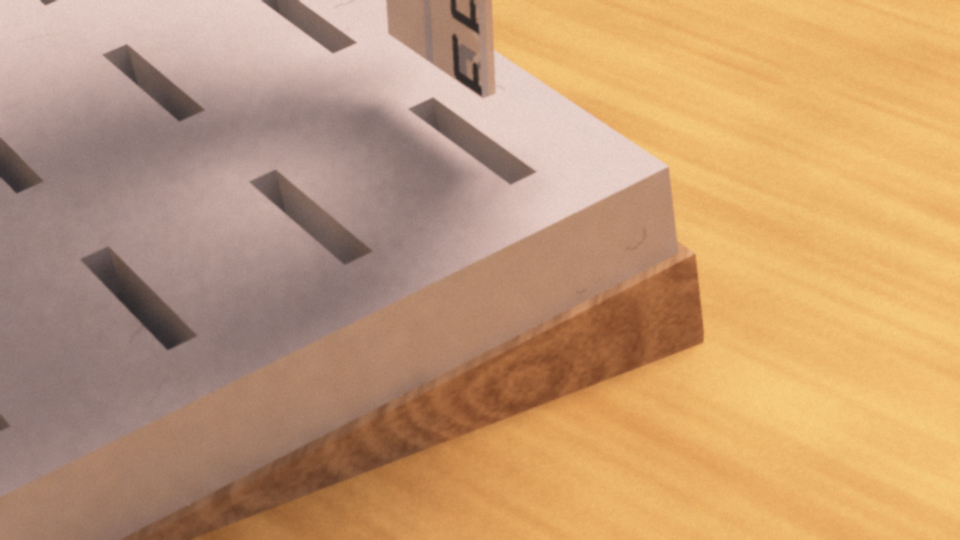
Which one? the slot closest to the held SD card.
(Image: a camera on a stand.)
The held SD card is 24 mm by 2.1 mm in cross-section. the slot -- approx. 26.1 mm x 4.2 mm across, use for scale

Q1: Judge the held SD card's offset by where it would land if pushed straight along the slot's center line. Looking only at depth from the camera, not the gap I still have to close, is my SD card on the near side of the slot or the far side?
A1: It's on the far side.

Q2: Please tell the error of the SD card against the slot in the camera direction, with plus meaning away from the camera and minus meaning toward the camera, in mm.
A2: +4.3 mm

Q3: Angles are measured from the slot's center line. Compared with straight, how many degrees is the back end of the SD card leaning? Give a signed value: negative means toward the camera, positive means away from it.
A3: +4°

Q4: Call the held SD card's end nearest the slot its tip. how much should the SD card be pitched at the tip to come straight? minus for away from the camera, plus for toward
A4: -4°
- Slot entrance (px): [470, 139]
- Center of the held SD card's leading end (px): [440, 64]
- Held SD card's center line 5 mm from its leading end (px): [438, 30]
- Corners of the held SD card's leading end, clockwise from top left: [388, 35], [401, 31], [495, 95], [482, 99]
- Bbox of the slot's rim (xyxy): [407, 97, 537, 184]
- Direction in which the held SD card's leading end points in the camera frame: [0.04, 0.85, 0.52]

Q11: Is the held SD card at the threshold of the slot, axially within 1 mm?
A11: No
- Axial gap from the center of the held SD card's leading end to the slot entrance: 9.8 mm
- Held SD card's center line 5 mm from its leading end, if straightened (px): [434, 32]
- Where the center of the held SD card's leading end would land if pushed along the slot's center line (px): [451, 125]
